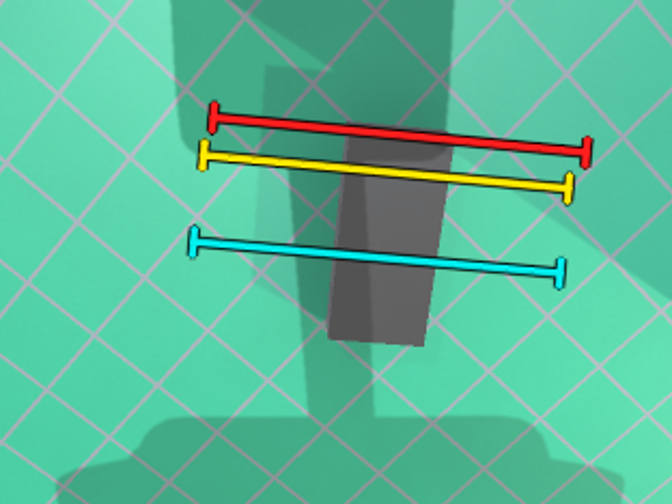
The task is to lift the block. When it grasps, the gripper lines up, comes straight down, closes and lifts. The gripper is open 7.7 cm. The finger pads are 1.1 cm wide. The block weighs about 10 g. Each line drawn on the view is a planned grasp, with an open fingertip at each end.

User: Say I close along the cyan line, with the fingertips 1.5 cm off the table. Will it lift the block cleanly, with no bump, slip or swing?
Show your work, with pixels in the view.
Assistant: Open fingertips: (193, 241) and (560, 273)
Way in: clear.
Between the pads: nothing. They close 0.3 cm short of it.
Answer: No.
